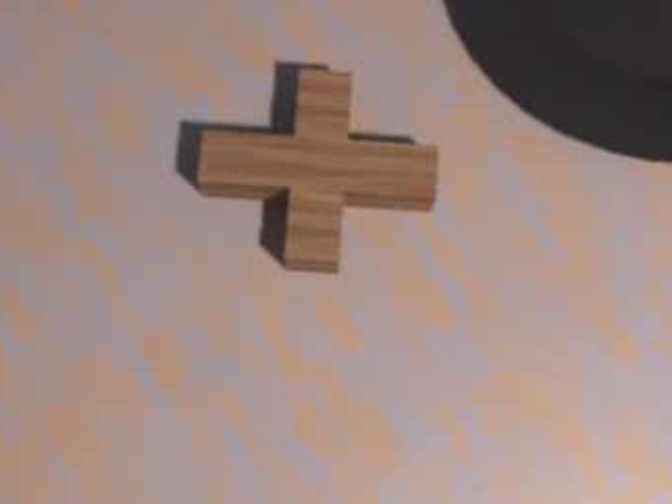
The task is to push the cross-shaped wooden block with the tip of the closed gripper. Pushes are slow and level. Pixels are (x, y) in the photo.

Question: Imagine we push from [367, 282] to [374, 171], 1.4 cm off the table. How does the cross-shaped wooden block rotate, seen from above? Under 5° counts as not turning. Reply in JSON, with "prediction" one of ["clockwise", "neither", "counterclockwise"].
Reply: {"prediction": "counterclockwise"}

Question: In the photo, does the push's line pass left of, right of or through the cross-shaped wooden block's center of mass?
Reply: Right of it

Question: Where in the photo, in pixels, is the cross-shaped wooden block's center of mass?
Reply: [319, 171]
